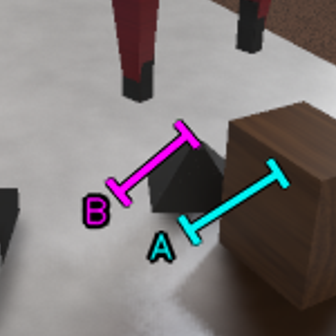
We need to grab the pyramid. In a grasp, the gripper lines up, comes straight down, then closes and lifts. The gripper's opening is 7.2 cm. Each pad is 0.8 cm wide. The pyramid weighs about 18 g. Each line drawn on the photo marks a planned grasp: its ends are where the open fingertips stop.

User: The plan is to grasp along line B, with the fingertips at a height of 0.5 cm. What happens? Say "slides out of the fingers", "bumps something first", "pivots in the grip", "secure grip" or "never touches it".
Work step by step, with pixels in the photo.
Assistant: Open fingertips: (118, 192) and (187, 134)
Way in: clear.
The fingers overlap it by 0.4 cm from their tips.
They meet a corner or a slope.
That's too steep for friction to hold.
Answer: slides out of the fingers
